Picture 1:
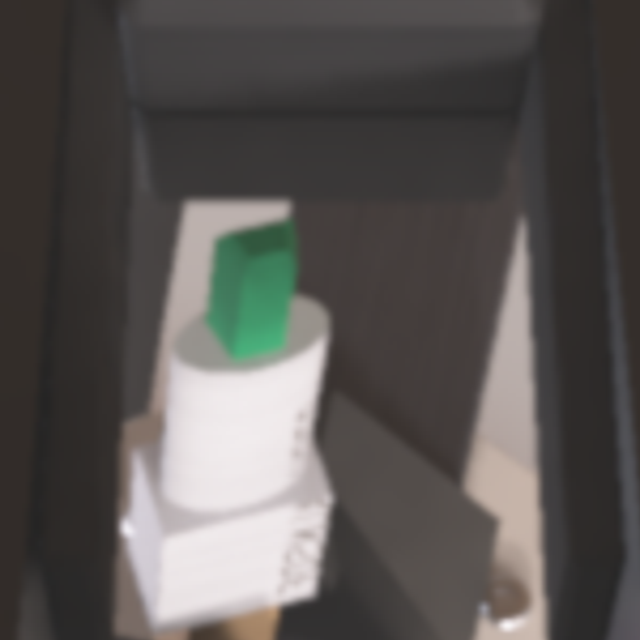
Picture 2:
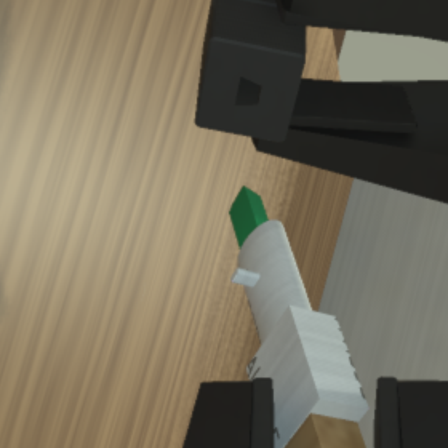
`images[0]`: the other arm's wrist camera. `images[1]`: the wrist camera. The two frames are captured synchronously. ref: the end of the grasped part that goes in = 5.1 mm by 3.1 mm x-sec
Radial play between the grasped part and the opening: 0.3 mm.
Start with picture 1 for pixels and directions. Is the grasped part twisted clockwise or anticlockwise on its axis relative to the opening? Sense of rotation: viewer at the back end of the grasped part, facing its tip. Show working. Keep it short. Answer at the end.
Across its tip, its midline runs from (236, 245) to (291, 232)
Matched to the opening, that would run from (235, 238) to (292, 240)
So it's rolled about 17° clockwise
Final answer: Clockwise
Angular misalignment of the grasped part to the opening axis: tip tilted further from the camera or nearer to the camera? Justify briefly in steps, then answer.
Tip at (263, 239)
50 mm back along its center line: (216, 597)
If it were straight, that would be at (271, 449)
The difference has a component of 152.2 px nearer to the camera
At about 13.35 px/mm, that's 152.2 / 13.35 = 11.4 mm
Its back end leans asin(11.4 / 50) = 13° that way, so its tip points further from the camera
Final answer: Further
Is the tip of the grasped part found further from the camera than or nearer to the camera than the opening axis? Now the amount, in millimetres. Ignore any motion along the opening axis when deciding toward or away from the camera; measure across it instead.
0.1 mm further
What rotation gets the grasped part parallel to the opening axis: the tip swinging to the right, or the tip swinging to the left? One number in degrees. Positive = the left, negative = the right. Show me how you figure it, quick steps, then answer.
Tip at (263, 239)
50 mm back along its center line: (216, 597)
If it were straight, that would be at (271, 449)
The difference has a component of 53.7 px to the left
At about 13.48 px/mm, that's 53.7 / 13.48 = 4.0 mm
Its back end leans asin(4.0 / 50) = 5° that way, so its tip points to the right
Final answer: +5
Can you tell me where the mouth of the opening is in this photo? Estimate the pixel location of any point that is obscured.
(324, 56)
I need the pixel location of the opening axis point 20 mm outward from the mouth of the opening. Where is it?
(321, 189)
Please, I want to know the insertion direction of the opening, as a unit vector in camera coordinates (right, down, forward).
[0.00, -0.39, -0.92]
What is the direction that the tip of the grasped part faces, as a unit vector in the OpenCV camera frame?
[0.08, -0.59, -0.80]
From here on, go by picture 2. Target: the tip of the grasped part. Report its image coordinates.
(244, 196)
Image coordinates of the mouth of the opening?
(248, 93)
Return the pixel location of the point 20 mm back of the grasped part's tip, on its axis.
(273, 289)
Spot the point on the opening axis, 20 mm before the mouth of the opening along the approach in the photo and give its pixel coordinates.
(243, 172)
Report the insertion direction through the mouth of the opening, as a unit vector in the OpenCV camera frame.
[0.01, -0.78, 0.62]
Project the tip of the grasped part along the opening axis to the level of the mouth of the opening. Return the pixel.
(251, 76)
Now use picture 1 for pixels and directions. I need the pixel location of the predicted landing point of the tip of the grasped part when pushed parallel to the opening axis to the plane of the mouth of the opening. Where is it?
(257, 54)
